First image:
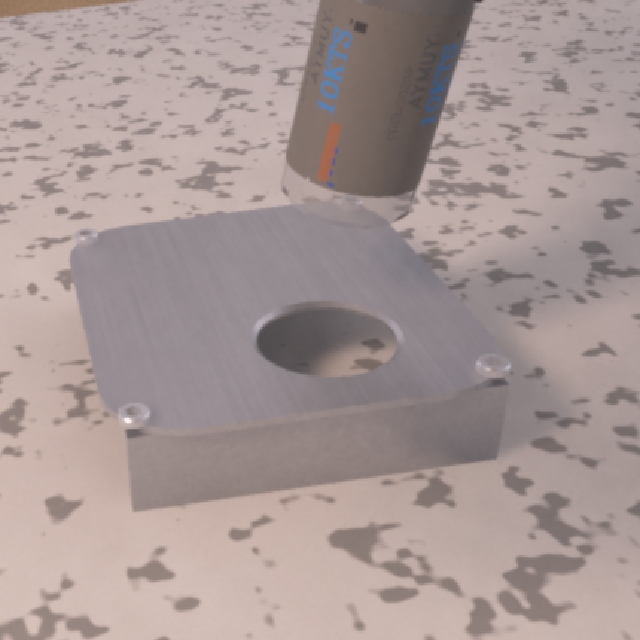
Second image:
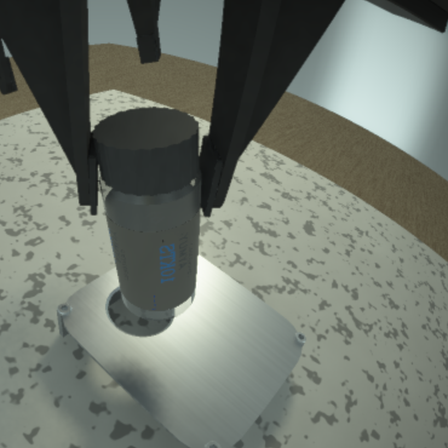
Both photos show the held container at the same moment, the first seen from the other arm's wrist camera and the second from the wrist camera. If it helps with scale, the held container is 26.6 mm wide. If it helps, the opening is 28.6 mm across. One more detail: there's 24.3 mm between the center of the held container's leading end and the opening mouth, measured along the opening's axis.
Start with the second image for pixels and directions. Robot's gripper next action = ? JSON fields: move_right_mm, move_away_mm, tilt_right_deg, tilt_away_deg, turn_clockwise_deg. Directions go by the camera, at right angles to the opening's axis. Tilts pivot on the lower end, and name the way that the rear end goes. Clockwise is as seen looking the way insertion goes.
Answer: {"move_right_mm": -5.9, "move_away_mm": 11.4, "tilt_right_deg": 10, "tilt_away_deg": 5, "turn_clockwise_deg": 0}

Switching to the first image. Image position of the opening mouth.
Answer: [326, 336]

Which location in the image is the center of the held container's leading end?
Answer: [343, 201]

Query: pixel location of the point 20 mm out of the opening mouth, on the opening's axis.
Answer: [330, 248]

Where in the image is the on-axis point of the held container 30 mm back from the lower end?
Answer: [382, 54]

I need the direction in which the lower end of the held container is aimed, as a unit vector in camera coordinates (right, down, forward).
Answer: [-0.10, 0.79, 0.61]

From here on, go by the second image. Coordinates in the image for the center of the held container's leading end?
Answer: [158, 293]

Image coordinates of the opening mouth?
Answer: [140, 307]

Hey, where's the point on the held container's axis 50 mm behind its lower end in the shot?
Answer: [149, 173]

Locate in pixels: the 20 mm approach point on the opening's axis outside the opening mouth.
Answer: [146, 276]

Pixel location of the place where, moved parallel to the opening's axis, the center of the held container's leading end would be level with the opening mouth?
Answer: [149, 331]

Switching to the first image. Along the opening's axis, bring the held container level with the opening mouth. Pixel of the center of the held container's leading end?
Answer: [337, 307]
